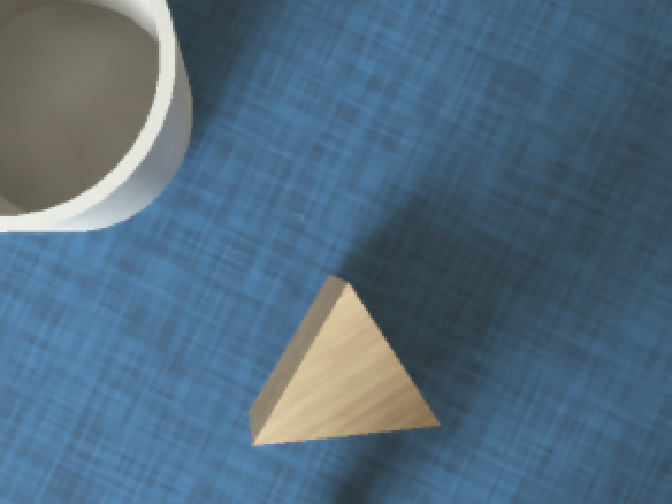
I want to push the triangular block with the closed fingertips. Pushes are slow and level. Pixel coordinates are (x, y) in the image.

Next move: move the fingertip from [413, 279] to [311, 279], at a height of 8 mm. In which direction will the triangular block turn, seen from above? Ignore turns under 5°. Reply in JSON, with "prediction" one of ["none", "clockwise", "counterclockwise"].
{"prediction": "counterclockwise"}
